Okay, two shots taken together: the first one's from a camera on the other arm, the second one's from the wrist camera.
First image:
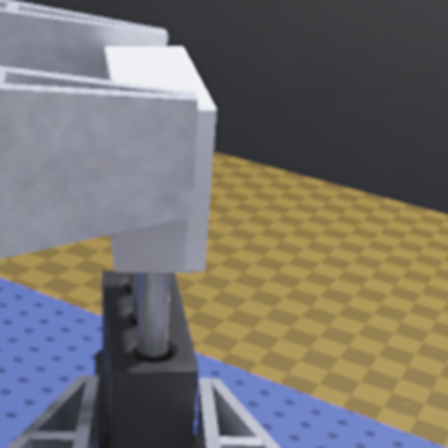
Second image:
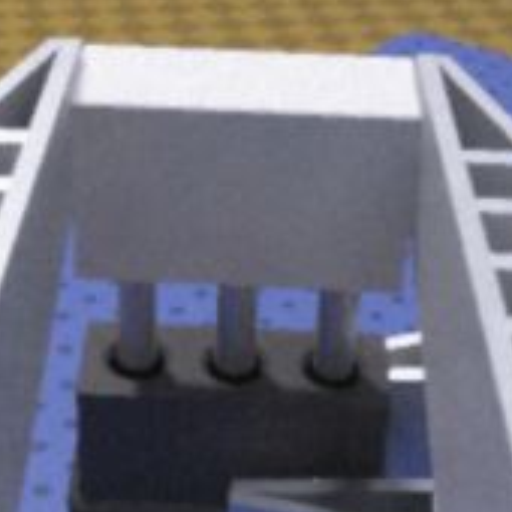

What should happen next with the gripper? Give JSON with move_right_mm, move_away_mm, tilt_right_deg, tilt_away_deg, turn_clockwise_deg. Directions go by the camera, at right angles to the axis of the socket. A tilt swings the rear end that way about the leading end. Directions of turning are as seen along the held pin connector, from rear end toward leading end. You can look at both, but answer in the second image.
{"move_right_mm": 0.0, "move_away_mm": 0.0, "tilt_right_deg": 0, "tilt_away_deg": 0, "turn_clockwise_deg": 0}

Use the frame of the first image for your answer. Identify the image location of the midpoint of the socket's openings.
[146, 315]

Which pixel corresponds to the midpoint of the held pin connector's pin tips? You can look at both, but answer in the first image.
[146, 314]

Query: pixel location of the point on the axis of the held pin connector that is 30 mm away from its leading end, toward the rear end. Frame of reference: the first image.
[151, 139]

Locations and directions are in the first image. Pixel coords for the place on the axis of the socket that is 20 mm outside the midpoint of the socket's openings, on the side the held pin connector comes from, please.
[149, 203]

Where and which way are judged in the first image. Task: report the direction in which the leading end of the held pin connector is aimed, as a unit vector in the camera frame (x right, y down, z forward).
[-0.03, 0.83, 0.55]

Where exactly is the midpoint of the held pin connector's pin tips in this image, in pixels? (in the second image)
[234, 361]

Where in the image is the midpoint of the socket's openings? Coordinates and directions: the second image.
[234, 362]

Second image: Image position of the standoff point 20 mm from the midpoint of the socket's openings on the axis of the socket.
[240, 228]

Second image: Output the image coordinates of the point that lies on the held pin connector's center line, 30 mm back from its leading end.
[243, 154]

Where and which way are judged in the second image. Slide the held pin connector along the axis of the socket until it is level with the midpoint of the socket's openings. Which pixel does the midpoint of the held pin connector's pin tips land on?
[234, 362]

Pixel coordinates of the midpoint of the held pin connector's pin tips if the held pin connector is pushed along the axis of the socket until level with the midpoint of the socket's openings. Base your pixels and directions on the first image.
[146, 315]
